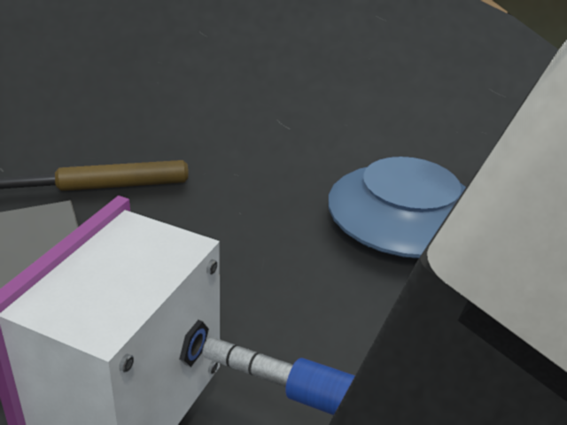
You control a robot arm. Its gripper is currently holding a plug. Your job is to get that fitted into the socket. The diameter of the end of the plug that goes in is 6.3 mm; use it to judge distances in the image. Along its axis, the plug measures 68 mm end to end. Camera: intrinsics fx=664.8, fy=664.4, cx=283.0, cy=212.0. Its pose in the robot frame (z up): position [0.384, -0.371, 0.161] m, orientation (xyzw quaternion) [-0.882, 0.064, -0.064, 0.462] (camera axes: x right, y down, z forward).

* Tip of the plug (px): (206, 346)
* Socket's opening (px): (196, 344)
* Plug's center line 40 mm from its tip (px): (329, 390)
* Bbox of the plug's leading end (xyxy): [202, 339, 211, 354]
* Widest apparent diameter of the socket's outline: 24 px
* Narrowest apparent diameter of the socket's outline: 9 px
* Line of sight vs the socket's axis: 68 degrees
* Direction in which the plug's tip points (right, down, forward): [-0.86, -0.19, 0.47]
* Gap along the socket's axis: 3 mm
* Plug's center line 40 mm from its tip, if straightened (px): (334, 396)
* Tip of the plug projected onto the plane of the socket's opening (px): (196, 342)
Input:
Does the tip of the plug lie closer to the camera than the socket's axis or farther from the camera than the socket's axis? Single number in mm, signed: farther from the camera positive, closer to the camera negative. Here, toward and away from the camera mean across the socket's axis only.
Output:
0
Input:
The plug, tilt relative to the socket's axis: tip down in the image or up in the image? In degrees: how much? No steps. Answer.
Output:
Down, 1 degree
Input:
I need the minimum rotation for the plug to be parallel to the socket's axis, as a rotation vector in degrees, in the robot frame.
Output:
[5, 7, 5]
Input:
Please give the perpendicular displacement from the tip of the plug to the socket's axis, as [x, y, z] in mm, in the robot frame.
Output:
[0.0, 0.0, -0.6]
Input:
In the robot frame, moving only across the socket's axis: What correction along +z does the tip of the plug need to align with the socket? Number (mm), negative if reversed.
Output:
-1
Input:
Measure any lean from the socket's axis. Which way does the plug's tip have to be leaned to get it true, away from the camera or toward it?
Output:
Toward
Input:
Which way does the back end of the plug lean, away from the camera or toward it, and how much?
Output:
Toward the camera, 10 degrees.
